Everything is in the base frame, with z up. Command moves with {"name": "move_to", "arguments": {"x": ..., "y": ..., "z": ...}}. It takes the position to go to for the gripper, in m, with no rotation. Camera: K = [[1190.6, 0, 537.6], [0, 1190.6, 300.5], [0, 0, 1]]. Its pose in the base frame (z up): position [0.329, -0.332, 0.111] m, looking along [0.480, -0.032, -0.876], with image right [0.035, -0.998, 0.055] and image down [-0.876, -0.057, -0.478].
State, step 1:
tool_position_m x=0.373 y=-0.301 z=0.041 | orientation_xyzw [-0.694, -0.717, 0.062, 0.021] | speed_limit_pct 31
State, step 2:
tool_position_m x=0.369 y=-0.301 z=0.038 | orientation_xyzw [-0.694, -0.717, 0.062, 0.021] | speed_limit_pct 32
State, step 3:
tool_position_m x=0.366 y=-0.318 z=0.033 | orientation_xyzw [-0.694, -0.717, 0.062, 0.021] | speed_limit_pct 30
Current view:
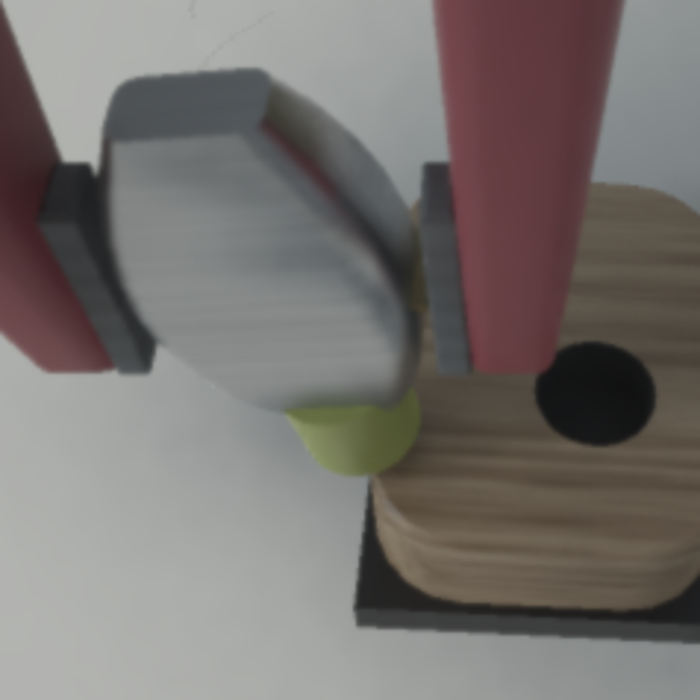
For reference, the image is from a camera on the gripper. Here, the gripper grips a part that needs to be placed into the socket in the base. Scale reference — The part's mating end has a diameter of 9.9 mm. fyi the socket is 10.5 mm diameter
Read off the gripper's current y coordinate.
-0.318
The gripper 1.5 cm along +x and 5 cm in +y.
{"name": "move_to", "arguments": {"x": 0.381, "y": -0.268, "z": 0.033}}
